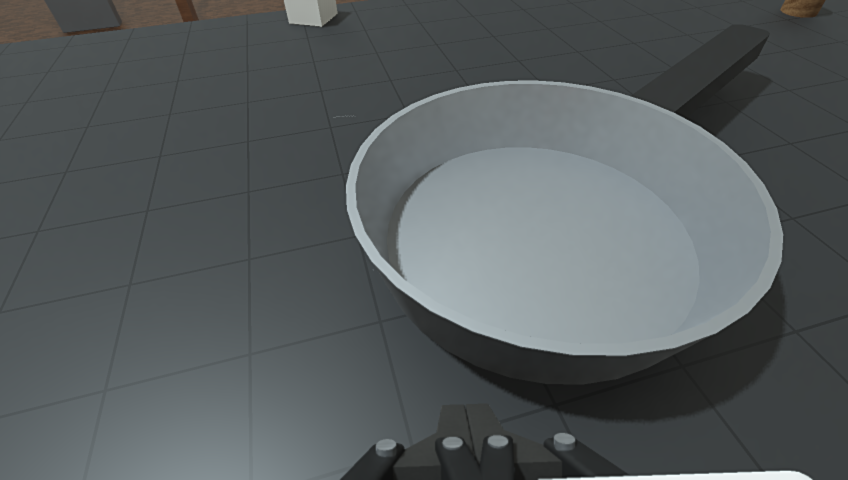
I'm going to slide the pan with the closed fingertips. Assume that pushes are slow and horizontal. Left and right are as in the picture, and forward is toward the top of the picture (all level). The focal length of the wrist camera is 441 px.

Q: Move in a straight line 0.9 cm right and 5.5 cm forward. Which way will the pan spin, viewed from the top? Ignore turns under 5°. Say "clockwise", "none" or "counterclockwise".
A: clockwise
